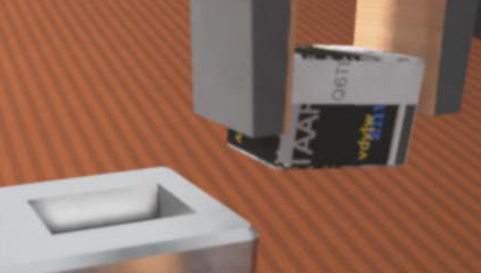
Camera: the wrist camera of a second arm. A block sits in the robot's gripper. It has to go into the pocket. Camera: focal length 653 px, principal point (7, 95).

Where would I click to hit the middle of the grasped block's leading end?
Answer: (312, 156)
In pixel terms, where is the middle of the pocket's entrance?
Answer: (109, 206)
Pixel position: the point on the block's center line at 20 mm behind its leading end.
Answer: (329, 54)
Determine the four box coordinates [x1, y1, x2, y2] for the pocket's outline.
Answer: [26, 182, 198, 235]
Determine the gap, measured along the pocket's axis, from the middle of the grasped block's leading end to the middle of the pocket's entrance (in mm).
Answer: 8 mm
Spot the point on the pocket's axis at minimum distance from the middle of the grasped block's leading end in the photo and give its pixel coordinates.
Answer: (109, 165)
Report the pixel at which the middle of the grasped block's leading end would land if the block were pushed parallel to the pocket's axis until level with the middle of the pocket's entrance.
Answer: (308, 197)
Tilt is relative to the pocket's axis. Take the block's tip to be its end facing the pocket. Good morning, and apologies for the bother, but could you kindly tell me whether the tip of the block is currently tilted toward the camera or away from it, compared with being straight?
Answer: Toward
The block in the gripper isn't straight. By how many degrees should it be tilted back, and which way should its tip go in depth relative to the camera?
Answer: 4°, tip away from the camera
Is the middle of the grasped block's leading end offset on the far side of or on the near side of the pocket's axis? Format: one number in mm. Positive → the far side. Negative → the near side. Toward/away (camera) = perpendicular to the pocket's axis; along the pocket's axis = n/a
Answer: 14
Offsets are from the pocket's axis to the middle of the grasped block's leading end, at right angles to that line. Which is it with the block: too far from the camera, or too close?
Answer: Too far from the camera, 14 mm.
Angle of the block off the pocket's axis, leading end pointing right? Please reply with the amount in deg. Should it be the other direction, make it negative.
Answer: -5
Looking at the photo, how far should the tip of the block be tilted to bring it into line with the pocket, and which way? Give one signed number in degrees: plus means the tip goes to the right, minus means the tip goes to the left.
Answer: 5°
